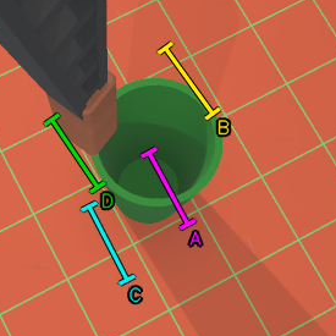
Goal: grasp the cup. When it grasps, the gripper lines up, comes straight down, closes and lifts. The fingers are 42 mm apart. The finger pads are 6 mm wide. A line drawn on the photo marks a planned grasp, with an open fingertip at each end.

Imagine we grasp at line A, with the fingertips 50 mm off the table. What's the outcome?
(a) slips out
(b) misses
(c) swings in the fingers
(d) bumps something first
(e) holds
e
